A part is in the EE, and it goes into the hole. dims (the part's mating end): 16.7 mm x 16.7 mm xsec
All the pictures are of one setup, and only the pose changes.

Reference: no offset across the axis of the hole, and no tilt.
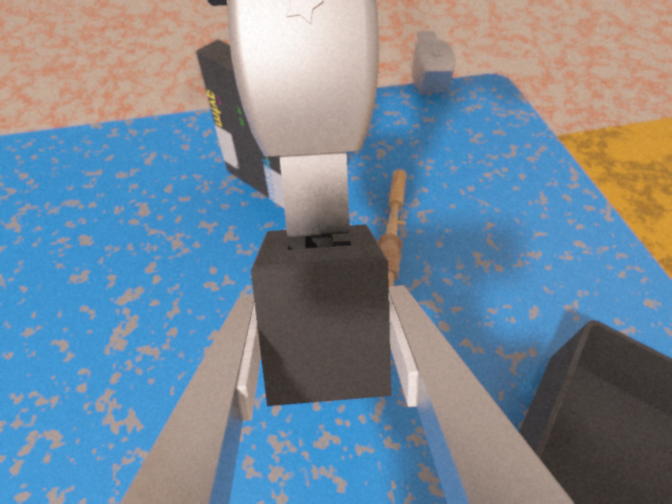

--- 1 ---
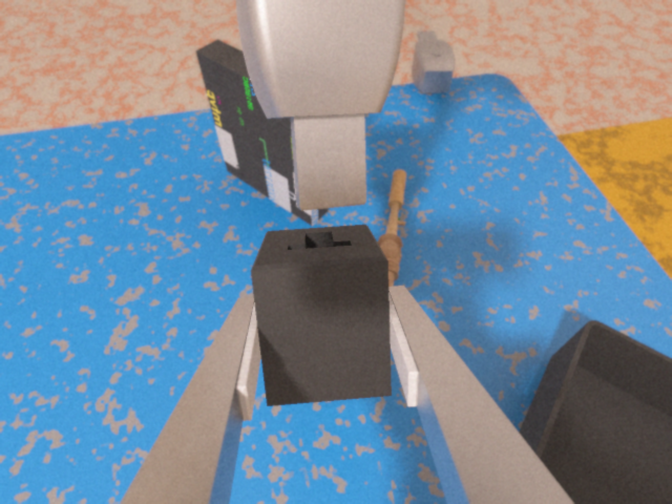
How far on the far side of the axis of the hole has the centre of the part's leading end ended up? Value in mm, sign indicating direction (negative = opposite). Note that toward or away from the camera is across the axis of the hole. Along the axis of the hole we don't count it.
-8.2
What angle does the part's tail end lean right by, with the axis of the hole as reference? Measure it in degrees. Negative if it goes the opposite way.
1
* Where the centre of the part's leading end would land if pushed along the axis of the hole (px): (328, 246)
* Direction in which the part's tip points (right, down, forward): [0.04, 0.96, 0.29]

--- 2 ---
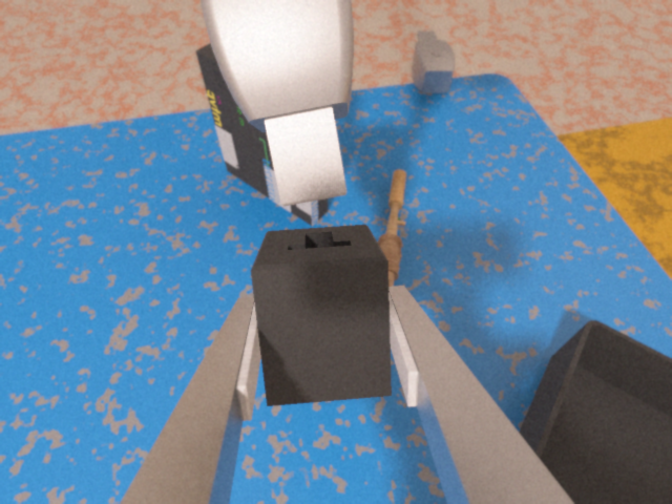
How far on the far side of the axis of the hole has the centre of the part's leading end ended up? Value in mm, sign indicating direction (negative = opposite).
-4.5
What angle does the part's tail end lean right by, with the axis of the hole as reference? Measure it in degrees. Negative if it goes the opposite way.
-7
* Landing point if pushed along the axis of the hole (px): (319, 243)
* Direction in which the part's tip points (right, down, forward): [0.18, 0.98, 0.13]

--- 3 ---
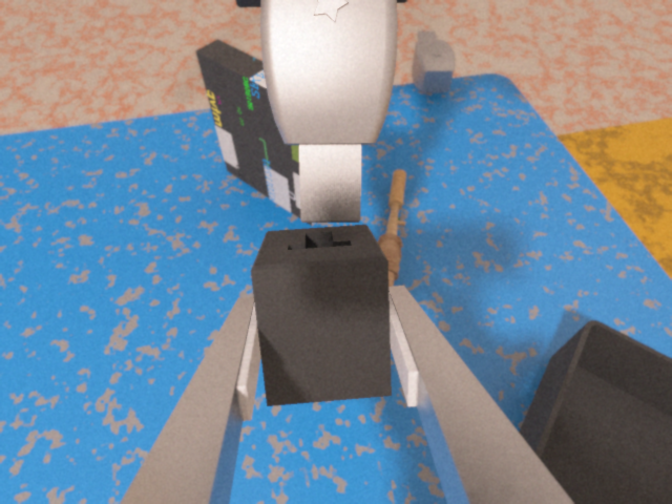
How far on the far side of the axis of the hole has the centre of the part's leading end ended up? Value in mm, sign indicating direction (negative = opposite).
6.5
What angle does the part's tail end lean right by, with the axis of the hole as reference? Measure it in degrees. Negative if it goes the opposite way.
3
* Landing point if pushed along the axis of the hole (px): (331, 233)
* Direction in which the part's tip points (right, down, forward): [0.01, 0.98, 0.21]

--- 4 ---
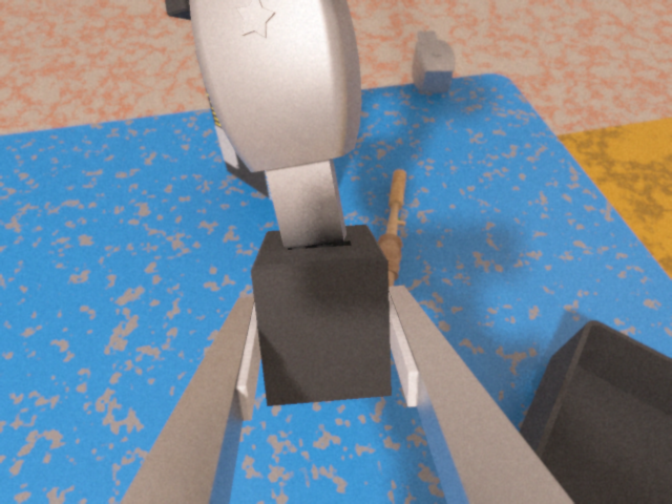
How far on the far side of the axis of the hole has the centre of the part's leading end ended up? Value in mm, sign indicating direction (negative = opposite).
-1.6
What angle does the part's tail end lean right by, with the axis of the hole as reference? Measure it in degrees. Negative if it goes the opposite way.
-7
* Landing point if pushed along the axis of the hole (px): (321, 240)
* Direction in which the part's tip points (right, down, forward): [0.19, 0.94, 0.29]

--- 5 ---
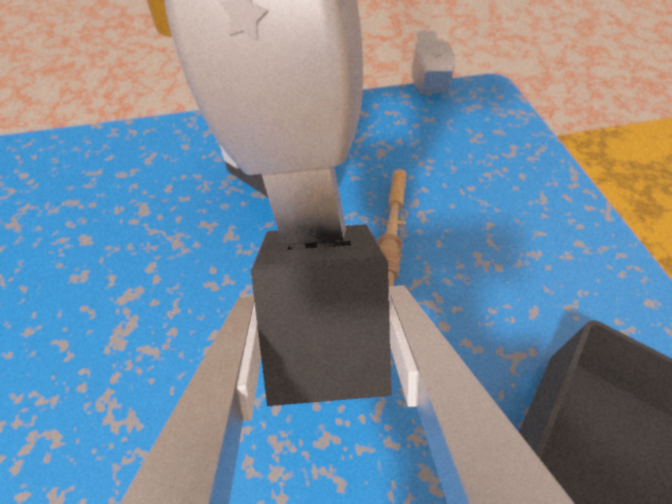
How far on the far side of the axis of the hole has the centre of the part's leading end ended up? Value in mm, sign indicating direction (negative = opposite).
-3.7
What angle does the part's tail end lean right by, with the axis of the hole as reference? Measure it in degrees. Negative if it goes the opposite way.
-8
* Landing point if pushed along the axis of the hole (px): (320, 242)
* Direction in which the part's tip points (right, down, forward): [0.18, 0.83, 0.54]

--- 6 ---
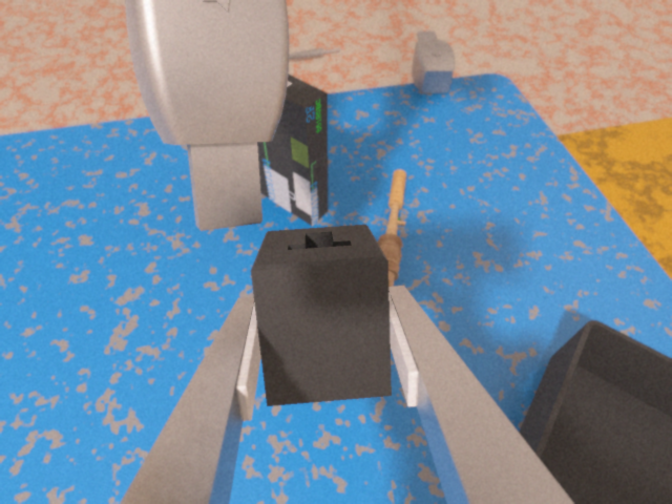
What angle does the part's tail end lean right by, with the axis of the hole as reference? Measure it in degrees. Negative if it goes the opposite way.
2
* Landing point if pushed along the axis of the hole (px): (227, 246)
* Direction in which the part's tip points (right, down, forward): [0.02, 0.96, 0.28]

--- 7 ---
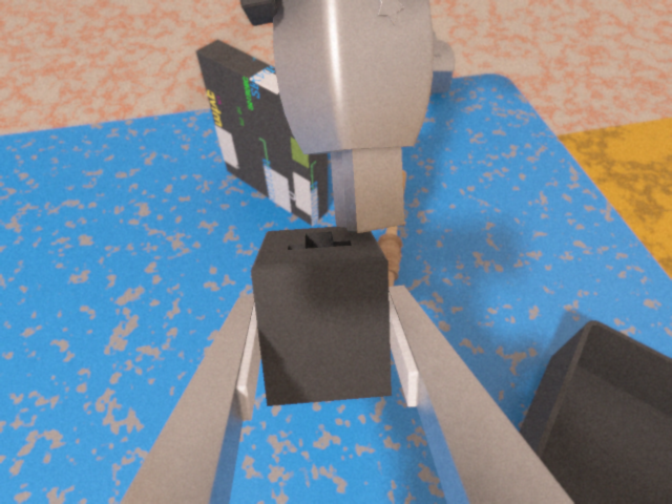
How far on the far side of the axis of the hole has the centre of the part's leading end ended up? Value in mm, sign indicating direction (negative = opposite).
1.4
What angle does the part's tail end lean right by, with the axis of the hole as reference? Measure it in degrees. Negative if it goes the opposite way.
-1
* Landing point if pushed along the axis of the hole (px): (363, 235)
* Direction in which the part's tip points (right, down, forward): [0.07, 0.98, 0.20]
